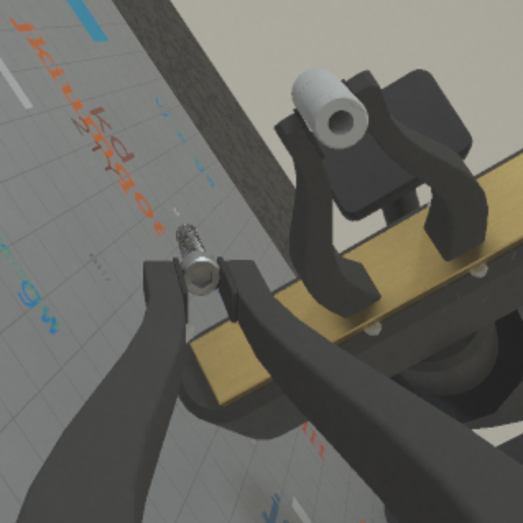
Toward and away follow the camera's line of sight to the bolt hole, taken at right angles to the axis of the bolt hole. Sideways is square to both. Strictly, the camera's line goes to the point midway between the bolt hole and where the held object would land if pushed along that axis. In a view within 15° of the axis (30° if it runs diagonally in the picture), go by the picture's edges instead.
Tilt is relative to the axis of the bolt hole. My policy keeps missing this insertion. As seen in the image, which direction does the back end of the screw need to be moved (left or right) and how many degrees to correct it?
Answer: Left, 4 degrees
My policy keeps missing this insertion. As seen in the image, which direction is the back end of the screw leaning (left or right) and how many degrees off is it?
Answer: Right, 4 degrees
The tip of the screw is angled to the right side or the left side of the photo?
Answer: It is angled to the left side.
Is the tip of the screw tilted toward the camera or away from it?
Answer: away
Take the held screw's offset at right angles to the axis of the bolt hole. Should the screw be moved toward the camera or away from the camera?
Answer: toward the camera
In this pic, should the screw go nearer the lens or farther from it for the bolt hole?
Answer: Nearer
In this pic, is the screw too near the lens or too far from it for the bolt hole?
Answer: Too far
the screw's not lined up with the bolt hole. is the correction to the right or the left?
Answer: to the right
